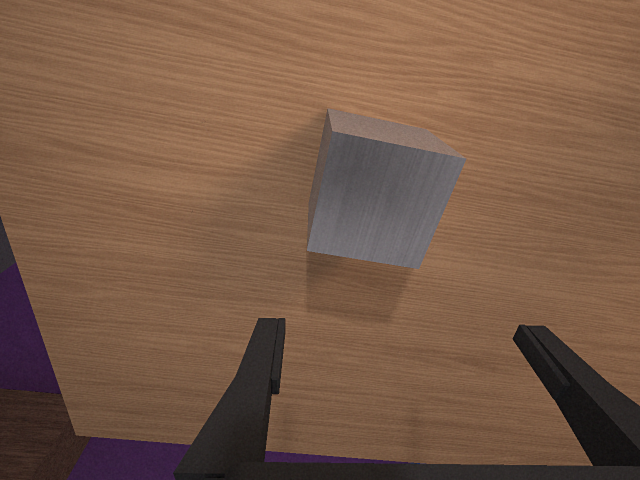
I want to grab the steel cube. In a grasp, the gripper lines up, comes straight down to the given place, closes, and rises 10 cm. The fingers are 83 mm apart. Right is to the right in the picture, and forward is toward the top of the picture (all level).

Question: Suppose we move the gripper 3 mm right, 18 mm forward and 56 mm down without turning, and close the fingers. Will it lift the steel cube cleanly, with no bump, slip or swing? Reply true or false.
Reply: false

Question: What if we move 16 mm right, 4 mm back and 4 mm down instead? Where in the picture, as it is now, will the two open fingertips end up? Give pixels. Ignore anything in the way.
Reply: [330, 324] and [547, 330]

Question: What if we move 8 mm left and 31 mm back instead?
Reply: [268, 381] and [472, 385]

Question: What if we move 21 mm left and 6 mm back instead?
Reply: [226, 337] and [452, 343]

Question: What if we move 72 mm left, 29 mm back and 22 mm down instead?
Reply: [132, 338] and [315, 342]

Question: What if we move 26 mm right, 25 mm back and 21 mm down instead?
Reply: [350, 330] and [531, 335]

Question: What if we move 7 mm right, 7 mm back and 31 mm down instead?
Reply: [307, 285] and [490, 291]

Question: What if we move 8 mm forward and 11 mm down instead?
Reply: [286, 288] and [506, 295]

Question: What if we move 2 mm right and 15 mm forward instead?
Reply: [288, 290] and [534, 298]
